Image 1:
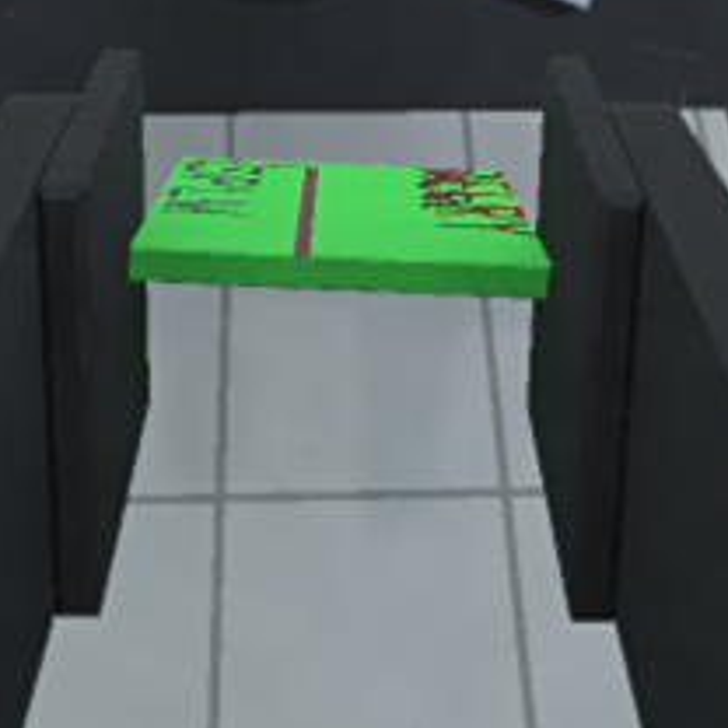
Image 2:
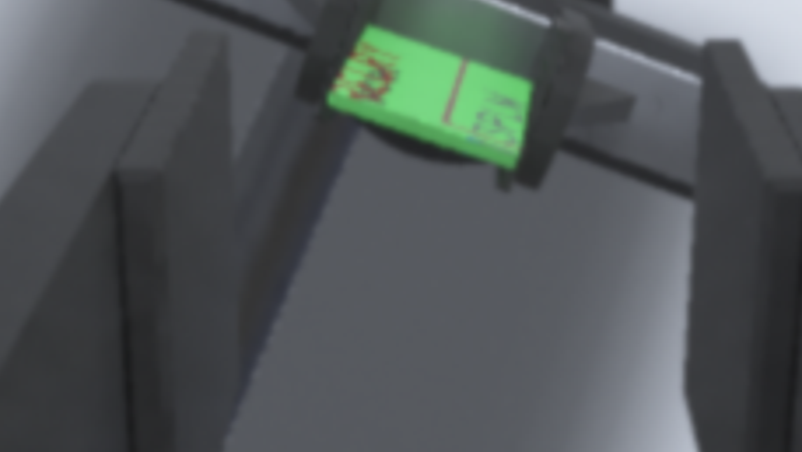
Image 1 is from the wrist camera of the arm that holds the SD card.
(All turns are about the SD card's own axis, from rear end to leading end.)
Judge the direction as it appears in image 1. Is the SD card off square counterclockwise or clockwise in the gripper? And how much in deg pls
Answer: clockwise, 1.9°
